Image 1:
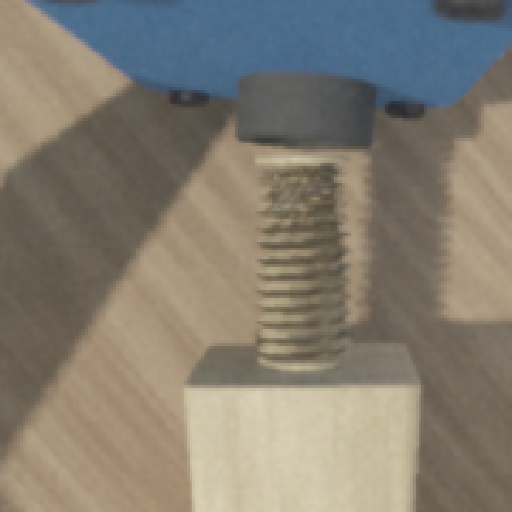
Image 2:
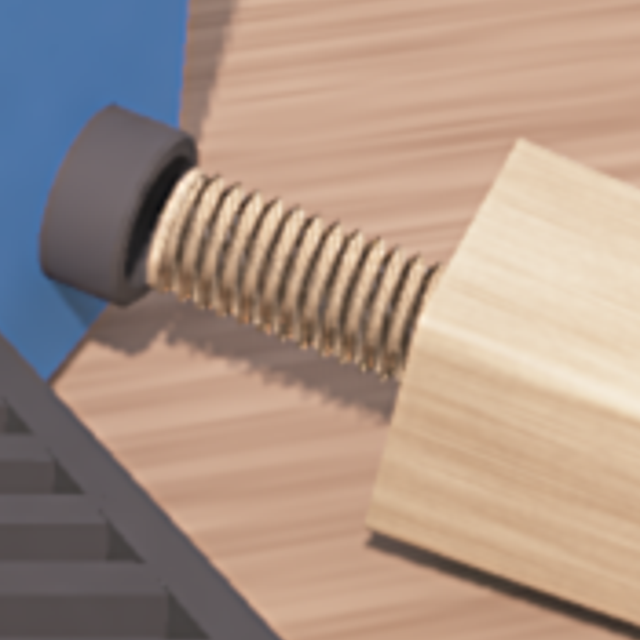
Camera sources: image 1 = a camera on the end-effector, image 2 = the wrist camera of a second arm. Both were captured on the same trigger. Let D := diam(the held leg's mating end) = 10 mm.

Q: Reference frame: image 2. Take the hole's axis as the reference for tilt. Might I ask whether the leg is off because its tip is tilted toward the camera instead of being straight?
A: Yes
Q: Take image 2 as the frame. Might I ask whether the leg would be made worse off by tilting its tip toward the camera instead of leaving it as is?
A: Yes
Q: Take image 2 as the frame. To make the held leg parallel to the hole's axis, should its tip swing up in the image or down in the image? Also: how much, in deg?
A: 0.0 degrees
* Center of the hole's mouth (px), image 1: (303, 144)
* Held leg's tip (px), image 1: (302, 155)
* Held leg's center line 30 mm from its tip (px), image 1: (305, 442)
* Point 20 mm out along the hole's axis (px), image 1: (291, 339)
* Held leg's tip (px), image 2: (173, 227)
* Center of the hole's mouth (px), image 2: (158, 221)
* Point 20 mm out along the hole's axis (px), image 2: (404, 318)
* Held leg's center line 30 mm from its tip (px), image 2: (554, 376)
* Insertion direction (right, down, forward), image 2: [-0.88, -0.35, 0.31]
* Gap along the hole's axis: 1.2 mm
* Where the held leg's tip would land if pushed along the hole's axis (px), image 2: (158, 221)
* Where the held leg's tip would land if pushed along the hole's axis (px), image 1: (303, 144)
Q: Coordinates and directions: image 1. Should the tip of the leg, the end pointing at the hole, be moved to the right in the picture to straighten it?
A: Yes
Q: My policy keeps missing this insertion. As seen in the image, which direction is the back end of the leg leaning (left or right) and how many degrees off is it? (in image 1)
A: Right, 4.3 degrees
